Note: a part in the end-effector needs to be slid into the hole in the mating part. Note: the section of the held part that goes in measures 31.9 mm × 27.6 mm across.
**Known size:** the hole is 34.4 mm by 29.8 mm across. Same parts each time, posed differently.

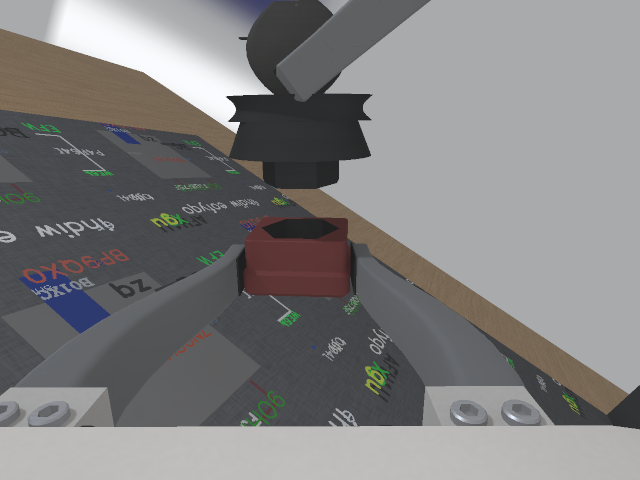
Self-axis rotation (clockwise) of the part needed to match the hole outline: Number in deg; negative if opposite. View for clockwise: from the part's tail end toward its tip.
0.0
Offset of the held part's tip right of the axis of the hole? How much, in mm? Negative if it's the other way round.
0.8
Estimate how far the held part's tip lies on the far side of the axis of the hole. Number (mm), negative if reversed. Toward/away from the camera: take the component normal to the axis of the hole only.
0.1
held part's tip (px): [300, 182]
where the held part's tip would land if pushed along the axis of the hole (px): [302, 227]

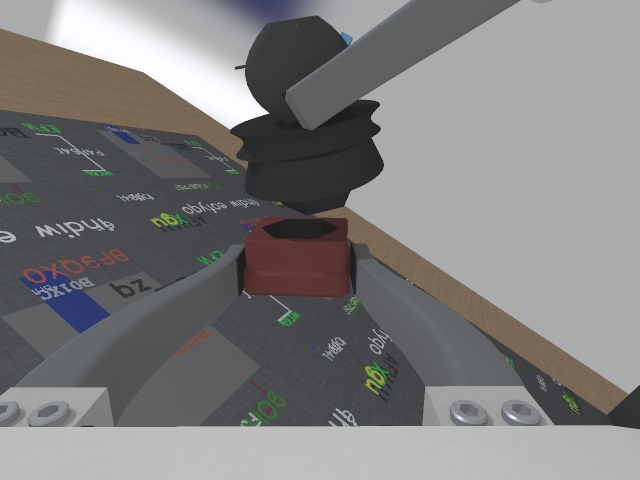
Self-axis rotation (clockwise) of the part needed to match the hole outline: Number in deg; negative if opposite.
18.2
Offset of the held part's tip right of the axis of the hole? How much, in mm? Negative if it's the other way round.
7.8
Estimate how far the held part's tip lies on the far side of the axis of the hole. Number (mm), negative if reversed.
0.4
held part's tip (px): [317, 197]
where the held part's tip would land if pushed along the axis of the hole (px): [318, 227]

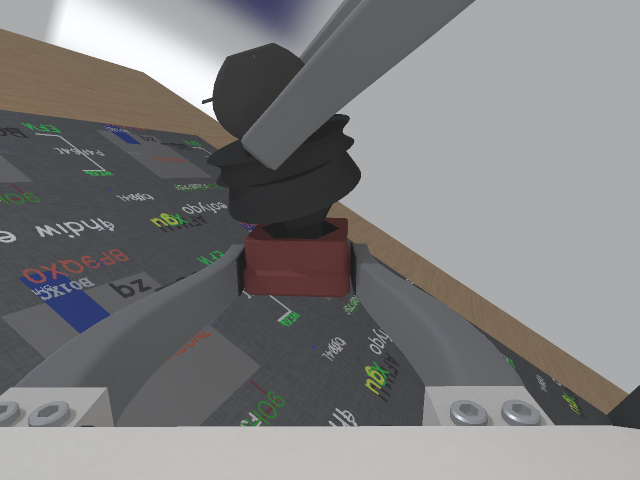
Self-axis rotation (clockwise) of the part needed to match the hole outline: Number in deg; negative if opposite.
14.1
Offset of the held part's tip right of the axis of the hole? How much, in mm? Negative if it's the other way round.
0.7
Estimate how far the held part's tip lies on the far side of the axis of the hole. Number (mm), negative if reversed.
3.7
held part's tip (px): [301, 211]
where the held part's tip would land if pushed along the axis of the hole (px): [301, 225]

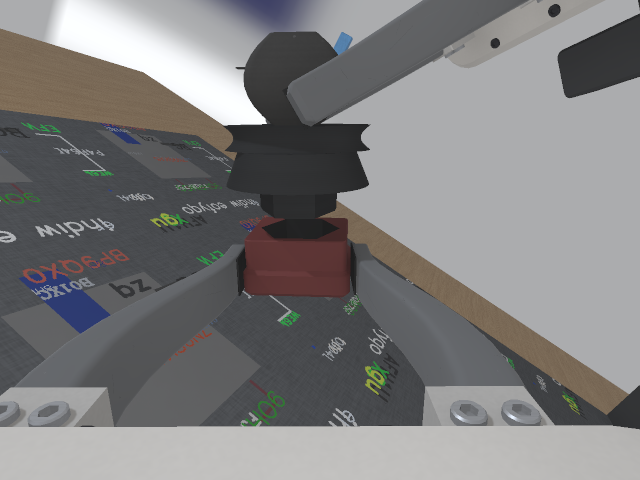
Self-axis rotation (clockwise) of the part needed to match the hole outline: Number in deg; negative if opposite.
1.2
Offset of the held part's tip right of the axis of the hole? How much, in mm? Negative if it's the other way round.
-0.5
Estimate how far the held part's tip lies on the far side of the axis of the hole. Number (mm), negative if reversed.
-3.9
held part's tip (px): [298, 210]
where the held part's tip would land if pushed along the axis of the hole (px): [299, 230]

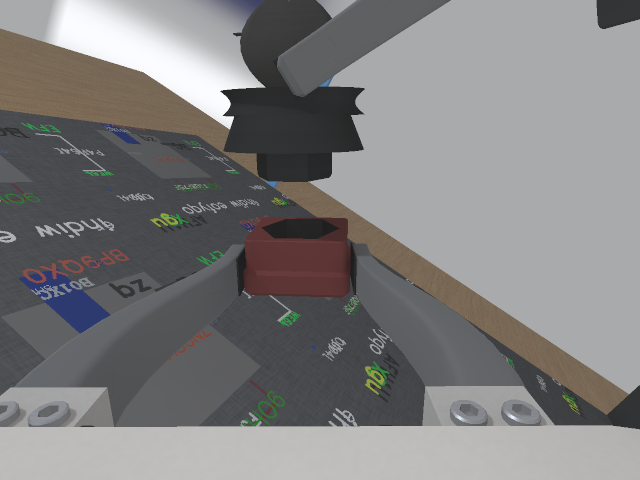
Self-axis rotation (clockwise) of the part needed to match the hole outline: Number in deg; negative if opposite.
-2.4
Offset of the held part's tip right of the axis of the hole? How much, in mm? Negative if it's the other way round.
-1.9
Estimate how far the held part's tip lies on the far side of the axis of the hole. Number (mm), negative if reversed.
1.9
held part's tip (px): [294, 177]
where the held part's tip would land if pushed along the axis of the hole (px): [295, 226]

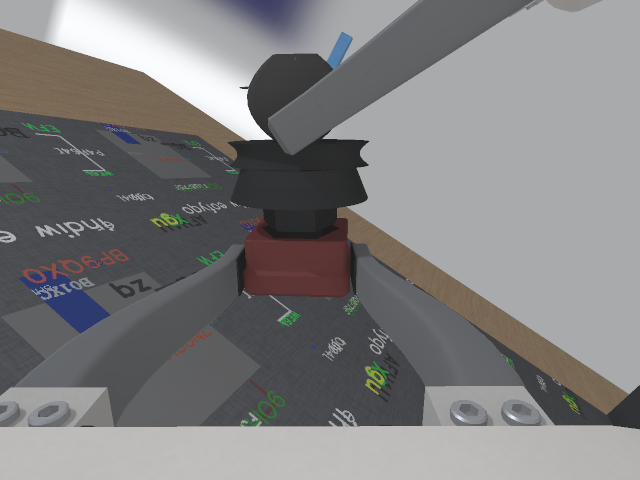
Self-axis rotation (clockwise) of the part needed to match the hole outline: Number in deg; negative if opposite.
0.0
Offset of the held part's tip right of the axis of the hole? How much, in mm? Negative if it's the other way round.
0.0
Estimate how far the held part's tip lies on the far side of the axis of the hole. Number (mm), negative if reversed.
0.0
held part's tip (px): [300, 223]
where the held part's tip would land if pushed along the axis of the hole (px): [300, 228]

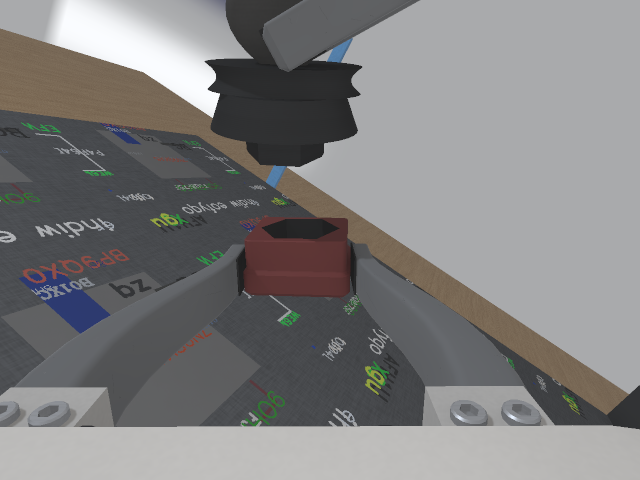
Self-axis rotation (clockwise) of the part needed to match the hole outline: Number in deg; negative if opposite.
0.7
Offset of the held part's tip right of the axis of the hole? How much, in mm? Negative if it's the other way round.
-5.3
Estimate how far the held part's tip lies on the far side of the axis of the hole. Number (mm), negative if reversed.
0.8
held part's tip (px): [285, 154]
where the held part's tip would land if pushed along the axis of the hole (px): [287, 227]

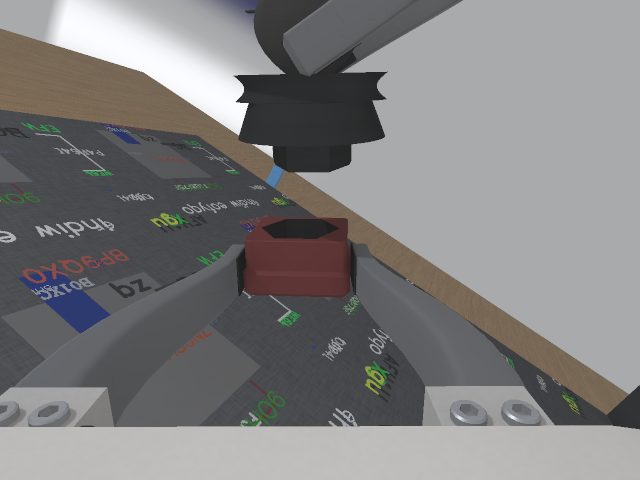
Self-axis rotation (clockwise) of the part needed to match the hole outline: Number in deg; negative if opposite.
-0.1
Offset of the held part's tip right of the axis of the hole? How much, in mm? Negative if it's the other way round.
5.6
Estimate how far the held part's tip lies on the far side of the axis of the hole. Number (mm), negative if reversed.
-2.0
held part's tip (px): [312, 164]
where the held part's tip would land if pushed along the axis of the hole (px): [313, 229]
